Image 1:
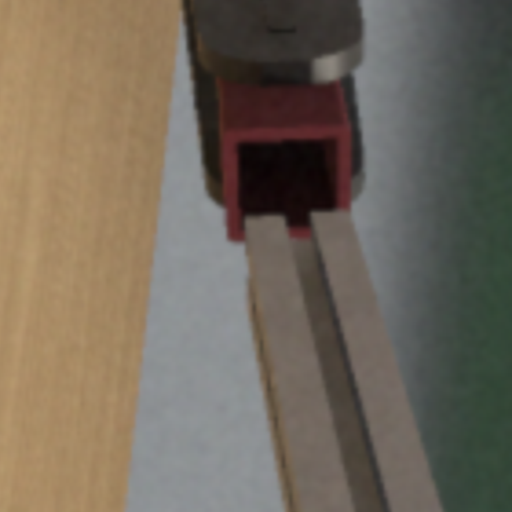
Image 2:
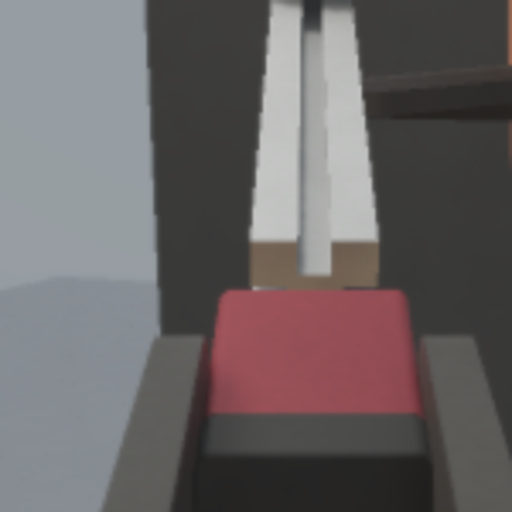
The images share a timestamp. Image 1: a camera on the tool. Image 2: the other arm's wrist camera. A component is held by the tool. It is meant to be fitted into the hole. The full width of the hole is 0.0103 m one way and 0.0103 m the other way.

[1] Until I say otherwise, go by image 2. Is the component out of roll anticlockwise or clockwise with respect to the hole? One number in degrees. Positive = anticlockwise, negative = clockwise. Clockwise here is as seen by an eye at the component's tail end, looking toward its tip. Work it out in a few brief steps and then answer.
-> Across its tip, its midline runs from (250, 302) to (377, 303)
Matched to the hole, that would run from (250, 303) to (377, 302)
So it's rolled about 0°
Answer: 0

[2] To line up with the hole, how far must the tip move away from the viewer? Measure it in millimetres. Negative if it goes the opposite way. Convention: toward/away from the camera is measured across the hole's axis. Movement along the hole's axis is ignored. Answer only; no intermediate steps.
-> 0.0

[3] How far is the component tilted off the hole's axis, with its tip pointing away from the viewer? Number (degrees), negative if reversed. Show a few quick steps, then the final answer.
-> Tip at (314, 302)
50 mm back along its center line: (312, 117)
If it were straight, that would be at (314, 142)
The difference has a component of 24.6 px toward the viewer
At about 9.37 px/mm, that's 24.6 / 9.37 = 2.6 mm
Its tail end leans asin(2.6 / 50) = 3° that way, so its tip points away from the viewer
Answer: 3

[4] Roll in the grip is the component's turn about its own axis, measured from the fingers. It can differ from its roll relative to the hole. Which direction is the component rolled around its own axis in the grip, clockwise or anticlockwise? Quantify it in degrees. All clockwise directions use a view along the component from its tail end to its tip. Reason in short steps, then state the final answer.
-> Across its tip, its midline runs from (250, 302) to (377, 303)
Square in the fingers, that would run from (250, 302) to (377, 303)
So it's rolled about 0°
Answer: 0°
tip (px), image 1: (298, 260)
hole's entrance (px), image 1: (288, 184)
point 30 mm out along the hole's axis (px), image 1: (308, 334)
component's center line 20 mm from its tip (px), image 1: (325, 371)
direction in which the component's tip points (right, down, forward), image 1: [-0.19, -0.41, 0.89]
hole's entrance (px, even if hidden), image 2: (313, 384)
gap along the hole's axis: 16.3 mm
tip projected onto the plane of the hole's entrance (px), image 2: (314, 384)
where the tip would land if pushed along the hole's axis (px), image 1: (288, 184)
